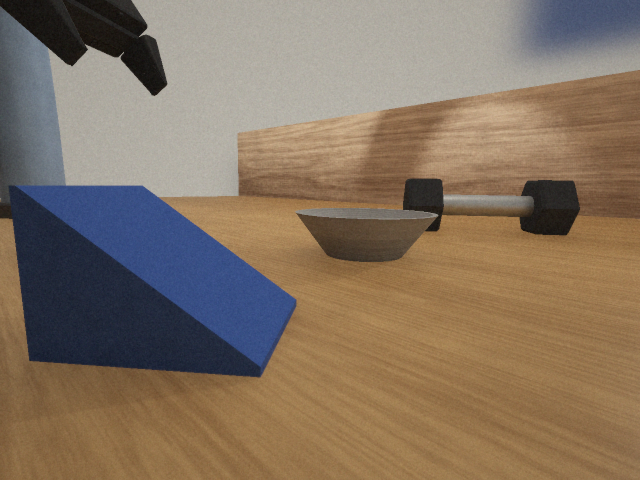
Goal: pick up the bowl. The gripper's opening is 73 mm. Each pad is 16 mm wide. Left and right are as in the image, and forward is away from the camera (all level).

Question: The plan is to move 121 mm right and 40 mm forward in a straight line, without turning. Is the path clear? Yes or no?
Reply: Yes
